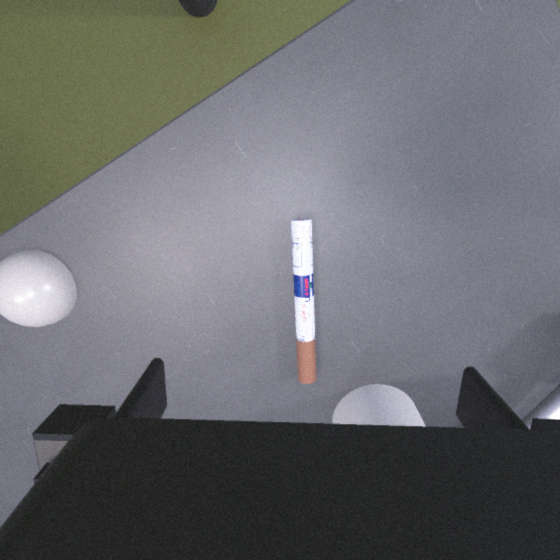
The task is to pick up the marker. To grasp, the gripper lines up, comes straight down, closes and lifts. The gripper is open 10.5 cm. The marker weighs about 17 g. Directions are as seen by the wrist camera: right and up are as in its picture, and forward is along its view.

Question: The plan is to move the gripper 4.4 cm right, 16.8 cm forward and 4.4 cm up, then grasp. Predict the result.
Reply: It slips out of the fingers as they lift.

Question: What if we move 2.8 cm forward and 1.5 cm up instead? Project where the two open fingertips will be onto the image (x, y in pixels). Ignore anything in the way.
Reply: (185, 331) and (428, 338)

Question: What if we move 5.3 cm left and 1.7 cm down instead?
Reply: (20, 430) and (311, 439)

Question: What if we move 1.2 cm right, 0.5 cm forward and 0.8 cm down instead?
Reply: (202, 400) and (485, 408)
